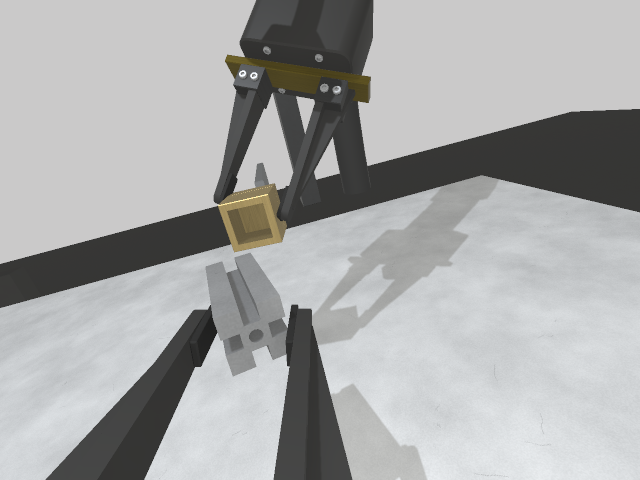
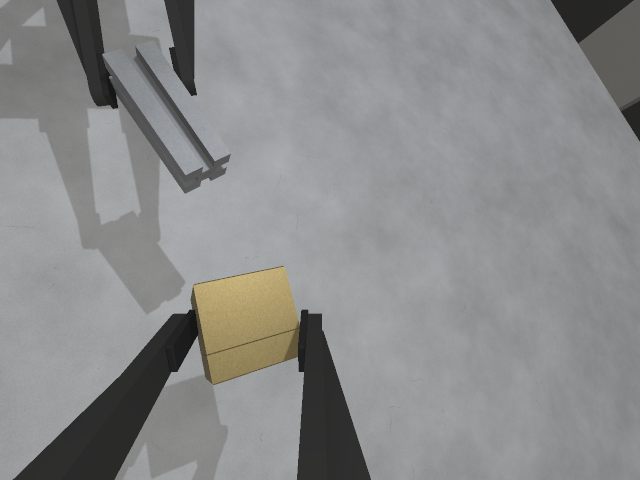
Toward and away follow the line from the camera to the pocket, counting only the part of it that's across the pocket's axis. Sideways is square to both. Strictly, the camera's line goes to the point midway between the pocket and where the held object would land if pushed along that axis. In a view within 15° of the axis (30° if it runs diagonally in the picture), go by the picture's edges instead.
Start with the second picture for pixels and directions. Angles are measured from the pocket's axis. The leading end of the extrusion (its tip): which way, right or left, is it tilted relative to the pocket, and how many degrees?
Right, 21°
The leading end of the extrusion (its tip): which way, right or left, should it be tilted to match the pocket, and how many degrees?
Left, 21°
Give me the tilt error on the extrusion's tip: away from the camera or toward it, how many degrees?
Away from the camera, 8°
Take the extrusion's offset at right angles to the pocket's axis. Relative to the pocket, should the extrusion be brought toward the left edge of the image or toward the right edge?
It should be brought toward the right edge.
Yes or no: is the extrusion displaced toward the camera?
No
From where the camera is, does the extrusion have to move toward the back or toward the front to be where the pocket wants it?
front
